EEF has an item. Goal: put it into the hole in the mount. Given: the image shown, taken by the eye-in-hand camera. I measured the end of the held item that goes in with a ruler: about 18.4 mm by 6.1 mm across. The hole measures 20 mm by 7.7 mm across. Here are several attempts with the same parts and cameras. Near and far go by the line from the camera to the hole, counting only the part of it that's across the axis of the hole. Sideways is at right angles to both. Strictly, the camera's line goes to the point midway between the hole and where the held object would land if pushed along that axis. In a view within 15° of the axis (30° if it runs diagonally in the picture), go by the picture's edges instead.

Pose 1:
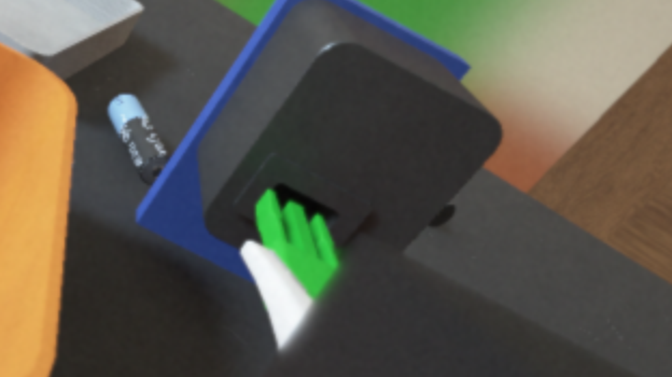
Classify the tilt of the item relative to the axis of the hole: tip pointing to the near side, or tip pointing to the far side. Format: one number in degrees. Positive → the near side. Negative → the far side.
0
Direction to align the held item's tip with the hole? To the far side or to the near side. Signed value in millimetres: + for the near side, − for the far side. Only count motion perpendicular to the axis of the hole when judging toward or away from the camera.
-4.0
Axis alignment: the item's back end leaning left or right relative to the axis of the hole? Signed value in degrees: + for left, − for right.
0
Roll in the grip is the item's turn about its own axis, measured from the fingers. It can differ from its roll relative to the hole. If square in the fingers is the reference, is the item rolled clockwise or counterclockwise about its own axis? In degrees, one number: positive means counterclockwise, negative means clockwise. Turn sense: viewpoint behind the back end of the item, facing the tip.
0
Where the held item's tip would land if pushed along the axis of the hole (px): (285,199)

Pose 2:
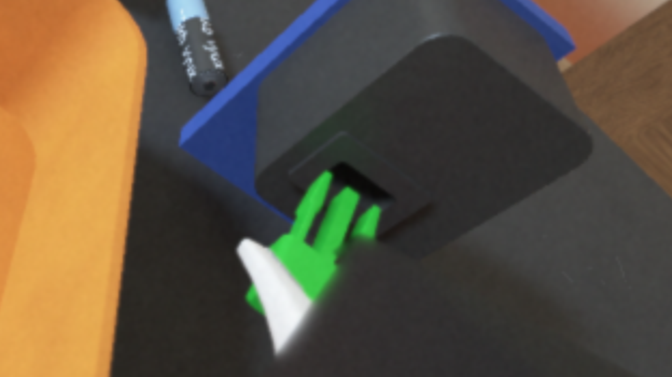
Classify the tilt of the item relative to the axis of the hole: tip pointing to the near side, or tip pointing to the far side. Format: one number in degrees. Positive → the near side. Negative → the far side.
-6
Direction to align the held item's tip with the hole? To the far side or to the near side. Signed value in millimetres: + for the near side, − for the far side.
-3.5
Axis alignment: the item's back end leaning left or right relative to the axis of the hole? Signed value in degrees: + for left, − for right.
14
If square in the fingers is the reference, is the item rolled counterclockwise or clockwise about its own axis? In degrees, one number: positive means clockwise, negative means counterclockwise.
0
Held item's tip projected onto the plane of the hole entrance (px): (344,179)

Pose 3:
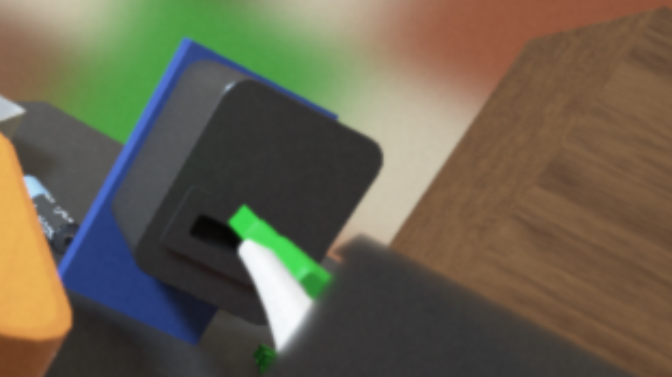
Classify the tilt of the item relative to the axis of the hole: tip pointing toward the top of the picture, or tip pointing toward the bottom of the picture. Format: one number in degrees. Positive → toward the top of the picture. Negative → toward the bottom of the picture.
1
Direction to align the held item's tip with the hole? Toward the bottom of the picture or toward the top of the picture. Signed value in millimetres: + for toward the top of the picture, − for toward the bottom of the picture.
-7.7
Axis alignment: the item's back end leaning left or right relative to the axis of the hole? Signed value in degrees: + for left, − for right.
0
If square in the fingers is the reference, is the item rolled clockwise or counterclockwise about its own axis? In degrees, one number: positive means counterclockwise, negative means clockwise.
-12
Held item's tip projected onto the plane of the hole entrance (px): (238,212)

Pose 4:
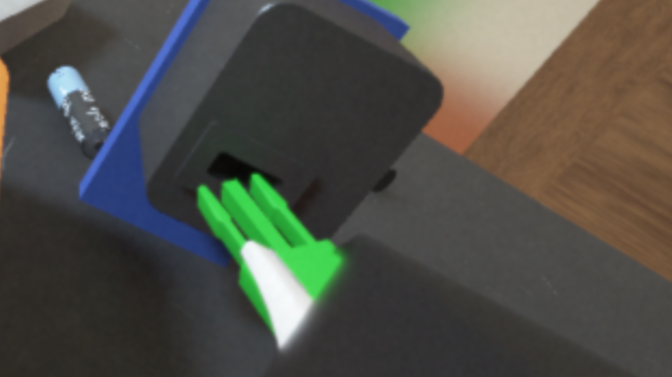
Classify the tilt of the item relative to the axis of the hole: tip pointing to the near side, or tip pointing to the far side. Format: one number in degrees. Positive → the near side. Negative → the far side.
14
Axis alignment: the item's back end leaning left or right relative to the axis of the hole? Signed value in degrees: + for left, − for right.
-14
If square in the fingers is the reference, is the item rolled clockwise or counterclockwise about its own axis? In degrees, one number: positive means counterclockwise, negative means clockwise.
32
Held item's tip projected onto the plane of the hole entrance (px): (225,181)

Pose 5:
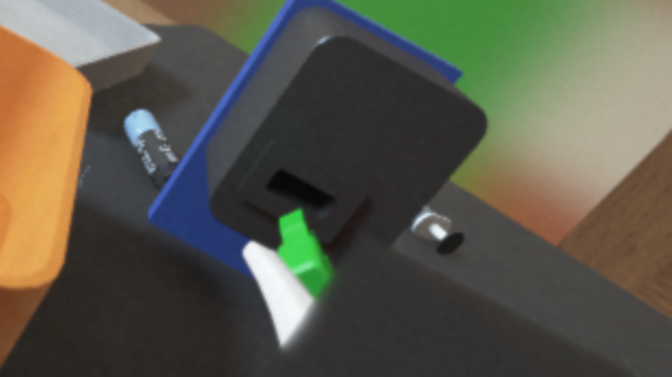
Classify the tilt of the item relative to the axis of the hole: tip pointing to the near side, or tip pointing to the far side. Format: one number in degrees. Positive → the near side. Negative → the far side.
-8
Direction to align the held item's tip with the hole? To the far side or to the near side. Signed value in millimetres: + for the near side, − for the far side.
2.9
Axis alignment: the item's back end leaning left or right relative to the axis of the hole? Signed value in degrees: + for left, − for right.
1
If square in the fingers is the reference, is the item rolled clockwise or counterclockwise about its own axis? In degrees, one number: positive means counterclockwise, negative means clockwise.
-30
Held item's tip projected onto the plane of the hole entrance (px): (293,205)

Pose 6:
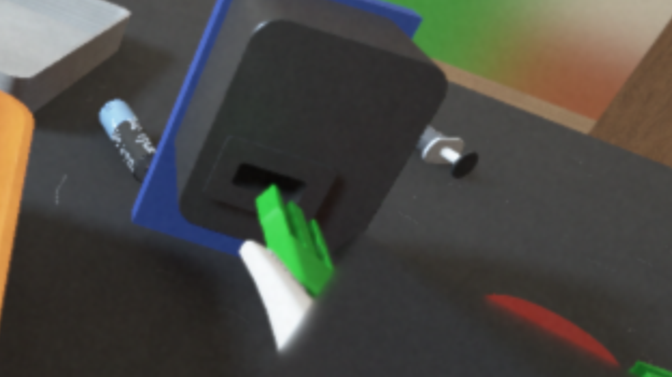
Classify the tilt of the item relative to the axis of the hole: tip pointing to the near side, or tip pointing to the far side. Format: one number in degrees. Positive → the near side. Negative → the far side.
0
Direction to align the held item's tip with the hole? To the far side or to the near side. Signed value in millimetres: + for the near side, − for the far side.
1.8
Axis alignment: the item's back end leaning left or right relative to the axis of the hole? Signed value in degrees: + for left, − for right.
0
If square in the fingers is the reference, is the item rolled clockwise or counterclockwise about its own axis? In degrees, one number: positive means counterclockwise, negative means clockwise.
-14
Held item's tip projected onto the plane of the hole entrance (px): (279,186)

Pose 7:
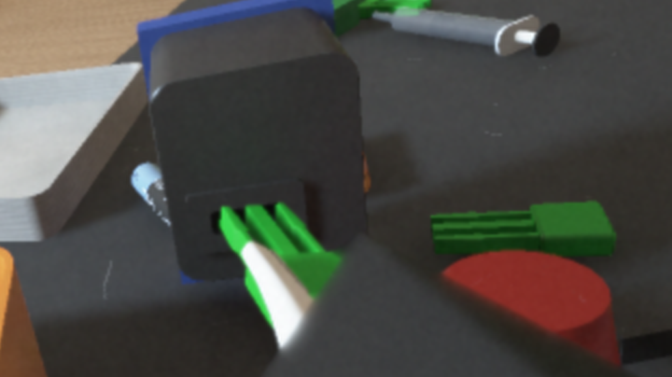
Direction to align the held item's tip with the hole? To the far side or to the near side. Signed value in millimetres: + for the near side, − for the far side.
-6.9
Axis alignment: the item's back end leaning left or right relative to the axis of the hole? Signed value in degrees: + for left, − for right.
-12
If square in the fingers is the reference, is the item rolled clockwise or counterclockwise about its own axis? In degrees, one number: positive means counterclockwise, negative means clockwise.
29
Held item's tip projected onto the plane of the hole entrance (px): (248,196)

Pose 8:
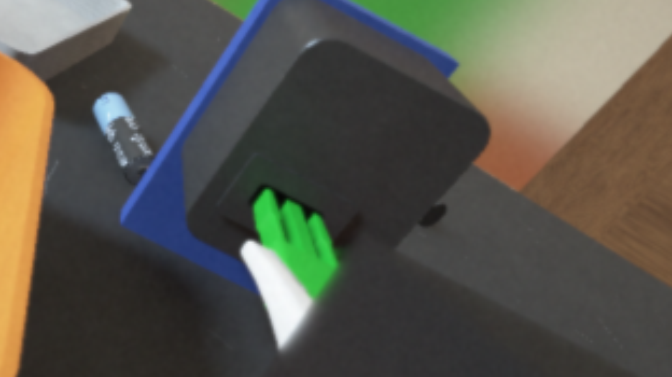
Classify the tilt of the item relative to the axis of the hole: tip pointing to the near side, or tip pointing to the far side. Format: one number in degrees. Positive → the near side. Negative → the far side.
0
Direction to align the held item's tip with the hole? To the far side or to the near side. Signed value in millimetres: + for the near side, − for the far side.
0.0
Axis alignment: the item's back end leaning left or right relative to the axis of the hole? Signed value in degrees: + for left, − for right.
0
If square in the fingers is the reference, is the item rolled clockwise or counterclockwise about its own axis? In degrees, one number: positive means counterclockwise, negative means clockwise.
0
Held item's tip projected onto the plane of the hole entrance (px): (286,209)
